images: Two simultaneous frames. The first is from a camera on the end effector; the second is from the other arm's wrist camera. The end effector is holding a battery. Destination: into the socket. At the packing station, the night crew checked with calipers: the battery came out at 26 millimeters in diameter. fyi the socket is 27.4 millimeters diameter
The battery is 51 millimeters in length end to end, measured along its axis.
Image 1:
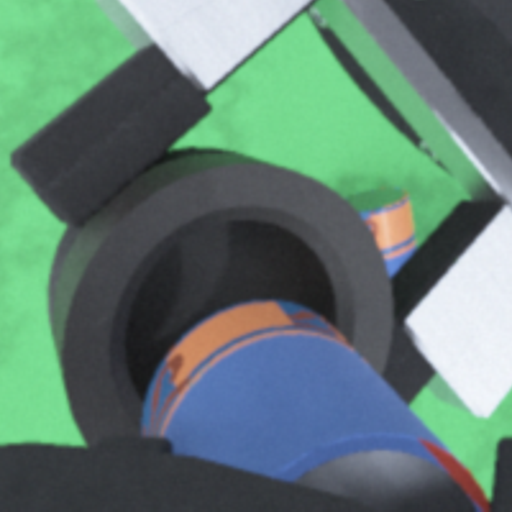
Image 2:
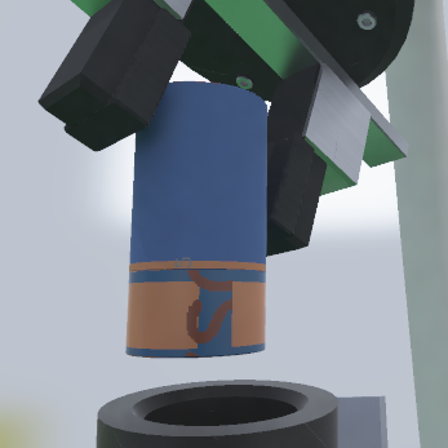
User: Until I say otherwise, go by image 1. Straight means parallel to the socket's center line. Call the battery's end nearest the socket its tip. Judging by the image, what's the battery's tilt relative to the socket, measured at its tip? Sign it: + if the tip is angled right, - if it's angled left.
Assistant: 2°

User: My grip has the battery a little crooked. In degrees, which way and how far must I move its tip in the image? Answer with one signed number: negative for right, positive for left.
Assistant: 2°

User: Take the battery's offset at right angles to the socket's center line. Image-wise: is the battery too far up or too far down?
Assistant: Too far down

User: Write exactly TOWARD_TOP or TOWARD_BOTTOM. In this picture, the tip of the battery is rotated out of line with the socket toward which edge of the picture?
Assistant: TOWARD_TOP

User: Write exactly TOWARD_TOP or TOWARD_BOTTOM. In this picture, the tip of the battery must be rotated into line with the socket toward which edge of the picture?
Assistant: TOWARD_BOTTOM

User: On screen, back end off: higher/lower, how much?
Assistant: Lower, 2°
